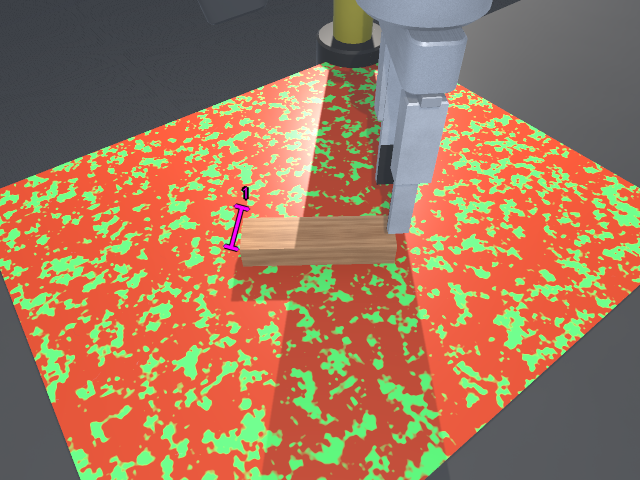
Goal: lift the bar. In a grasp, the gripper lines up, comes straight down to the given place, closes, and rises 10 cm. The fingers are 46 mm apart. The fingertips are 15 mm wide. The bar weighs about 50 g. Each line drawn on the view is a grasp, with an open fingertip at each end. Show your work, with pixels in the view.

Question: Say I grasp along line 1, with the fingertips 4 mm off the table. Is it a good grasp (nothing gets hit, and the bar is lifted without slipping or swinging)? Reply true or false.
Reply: Open fingertips: (231, 247) and (241, 207)
Way in: clear.
Between the pads: nothing. They close 1 mm to the side of it.
Answer: false
